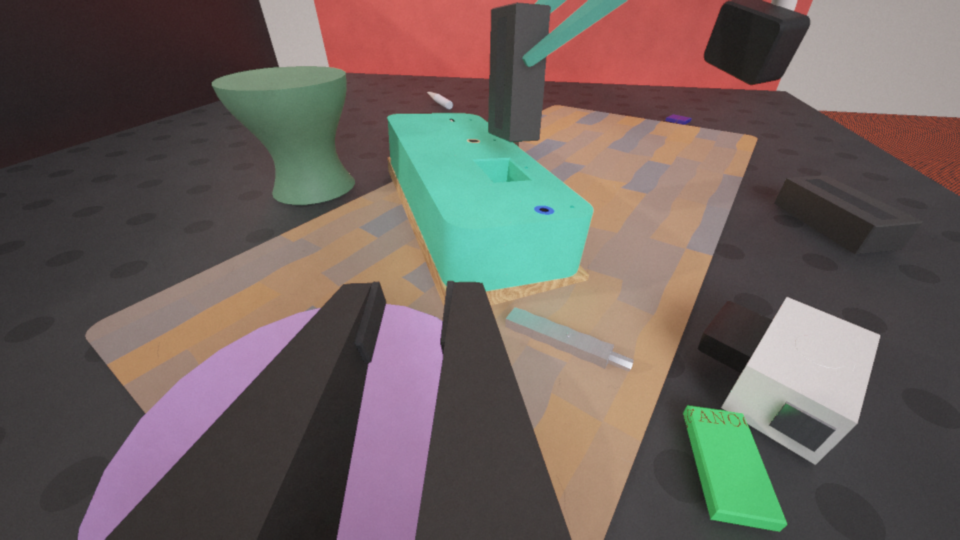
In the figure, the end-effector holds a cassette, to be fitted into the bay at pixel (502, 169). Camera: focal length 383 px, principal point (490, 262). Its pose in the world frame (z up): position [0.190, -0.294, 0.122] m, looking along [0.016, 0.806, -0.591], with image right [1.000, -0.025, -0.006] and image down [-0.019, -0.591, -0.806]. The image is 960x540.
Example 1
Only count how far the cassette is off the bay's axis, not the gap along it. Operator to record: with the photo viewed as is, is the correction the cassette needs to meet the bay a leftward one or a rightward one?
Leftward
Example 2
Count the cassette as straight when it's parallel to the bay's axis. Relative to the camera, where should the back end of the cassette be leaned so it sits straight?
Toward the camera
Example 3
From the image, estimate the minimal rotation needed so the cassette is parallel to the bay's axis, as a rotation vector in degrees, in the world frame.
[6, 3, -1]
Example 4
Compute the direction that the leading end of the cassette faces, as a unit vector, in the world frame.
[-0.04, -0.14, -0.99]
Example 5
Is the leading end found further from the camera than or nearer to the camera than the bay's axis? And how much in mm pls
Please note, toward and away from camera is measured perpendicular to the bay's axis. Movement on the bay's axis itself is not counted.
18.0 mm further
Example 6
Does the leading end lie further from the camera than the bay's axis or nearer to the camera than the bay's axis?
further
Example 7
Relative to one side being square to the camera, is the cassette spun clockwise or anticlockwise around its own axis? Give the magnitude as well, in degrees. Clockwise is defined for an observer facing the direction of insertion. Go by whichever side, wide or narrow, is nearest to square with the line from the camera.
27 degrees anticlockwise
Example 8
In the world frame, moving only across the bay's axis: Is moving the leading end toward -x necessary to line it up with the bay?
yes
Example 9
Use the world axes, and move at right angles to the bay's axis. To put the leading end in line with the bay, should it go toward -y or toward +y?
-y
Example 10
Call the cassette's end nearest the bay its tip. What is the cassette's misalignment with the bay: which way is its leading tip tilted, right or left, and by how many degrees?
Right, 4 degrees
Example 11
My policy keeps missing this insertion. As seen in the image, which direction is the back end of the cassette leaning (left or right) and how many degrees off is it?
Left, 4 degrees
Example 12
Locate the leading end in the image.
(512, 137)
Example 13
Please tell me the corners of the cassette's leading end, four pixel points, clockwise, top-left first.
(489, 133), (515, 132), (537, 140), (510, 142)
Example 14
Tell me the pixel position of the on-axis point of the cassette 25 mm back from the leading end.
(515, 89)
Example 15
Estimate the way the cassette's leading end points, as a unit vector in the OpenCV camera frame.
[-0.03, 0.88, 0.47]
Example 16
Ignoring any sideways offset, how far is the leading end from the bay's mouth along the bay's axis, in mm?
12.8 mm
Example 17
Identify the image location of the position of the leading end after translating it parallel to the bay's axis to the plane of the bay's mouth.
(510, 159)
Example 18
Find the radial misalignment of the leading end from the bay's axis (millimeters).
18.4
